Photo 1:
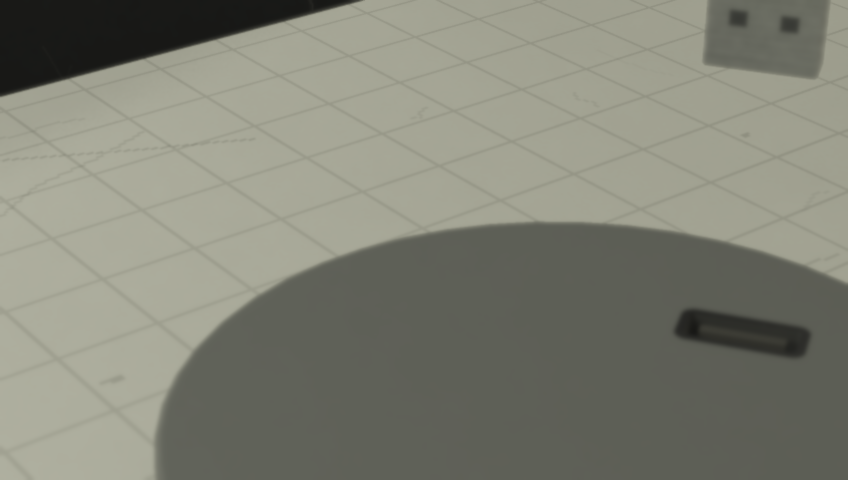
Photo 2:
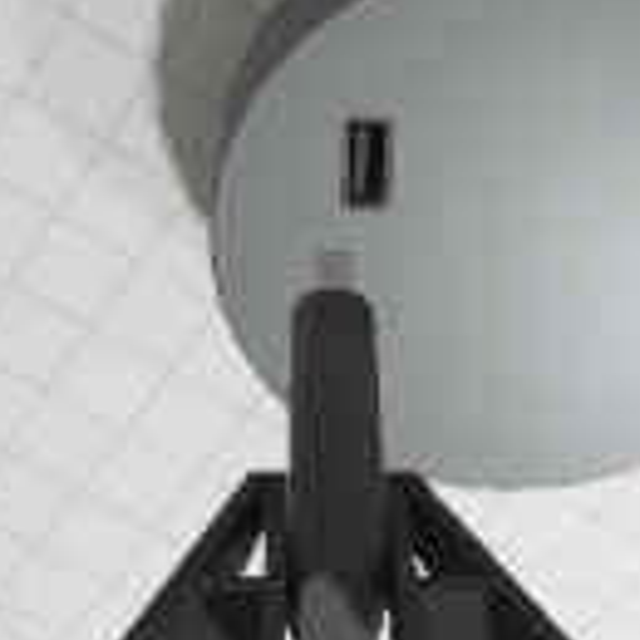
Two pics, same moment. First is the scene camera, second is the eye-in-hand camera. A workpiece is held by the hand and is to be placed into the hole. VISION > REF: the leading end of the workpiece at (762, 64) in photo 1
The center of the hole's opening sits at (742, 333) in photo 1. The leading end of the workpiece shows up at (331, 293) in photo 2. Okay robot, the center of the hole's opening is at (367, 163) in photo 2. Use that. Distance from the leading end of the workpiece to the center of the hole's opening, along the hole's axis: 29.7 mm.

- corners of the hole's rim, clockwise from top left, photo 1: (690, 312), (802, 331), (795, 354), (681, 334)
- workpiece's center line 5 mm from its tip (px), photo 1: (767, 20)
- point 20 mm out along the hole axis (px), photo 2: (372, 240)
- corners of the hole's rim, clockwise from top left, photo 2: (349, 121), (387, 122), (384, 204), (348, 204)
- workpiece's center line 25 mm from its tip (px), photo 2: (333, 427)
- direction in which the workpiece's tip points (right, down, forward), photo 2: [0.02, -0.44, 0.90]
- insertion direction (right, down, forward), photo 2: [0.02, -0.44, 0.90]
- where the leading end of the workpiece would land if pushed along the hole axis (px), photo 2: (329, 172)
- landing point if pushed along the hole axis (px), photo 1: (737, 308)

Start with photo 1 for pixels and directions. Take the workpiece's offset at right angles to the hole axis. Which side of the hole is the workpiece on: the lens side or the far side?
the far side

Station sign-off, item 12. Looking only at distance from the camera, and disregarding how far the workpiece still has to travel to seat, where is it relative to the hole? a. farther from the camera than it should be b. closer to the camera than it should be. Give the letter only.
a

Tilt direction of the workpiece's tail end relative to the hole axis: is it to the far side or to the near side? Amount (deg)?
0°
